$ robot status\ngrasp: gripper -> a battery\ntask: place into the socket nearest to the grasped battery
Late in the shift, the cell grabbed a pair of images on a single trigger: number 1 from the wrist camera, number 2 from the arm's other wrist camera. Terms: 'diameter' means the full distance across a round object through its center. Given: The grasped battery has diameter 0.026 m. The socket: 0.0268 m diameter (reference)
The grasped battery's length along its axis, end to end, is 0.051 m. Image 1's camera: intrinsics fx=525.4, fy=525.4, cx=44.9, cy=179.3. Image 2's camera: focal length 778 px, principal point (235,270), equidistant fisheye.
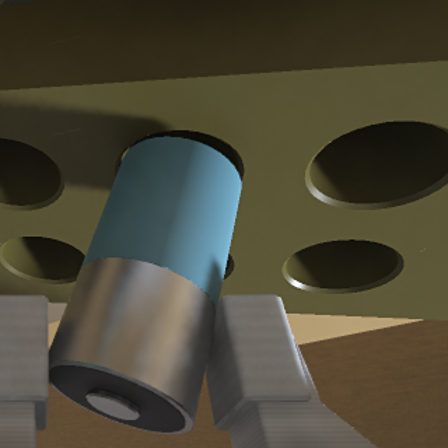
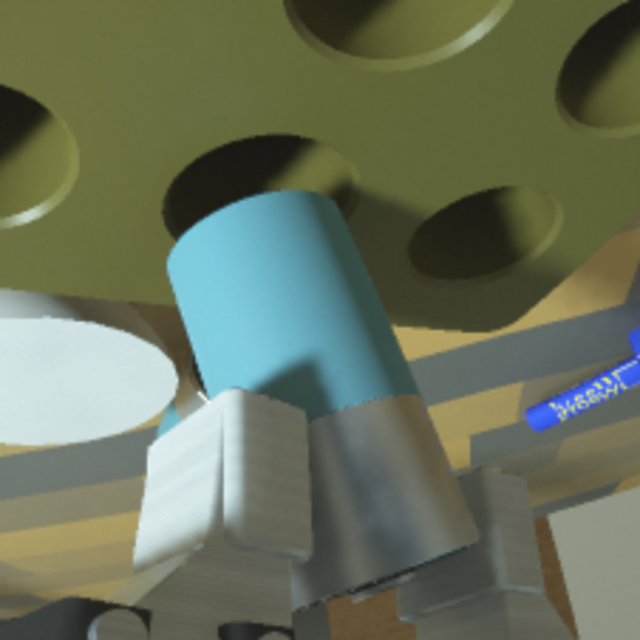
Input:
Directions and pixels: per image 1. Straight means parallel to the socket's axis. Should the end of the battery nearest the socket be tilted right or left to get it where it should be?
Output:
left

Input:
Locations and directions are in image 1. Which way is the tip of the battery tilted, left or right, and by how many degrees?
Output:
Right, 12.3 degrees

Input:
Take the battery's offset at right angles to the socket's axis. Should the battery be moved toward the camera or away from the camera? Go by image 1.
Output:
away from the camera
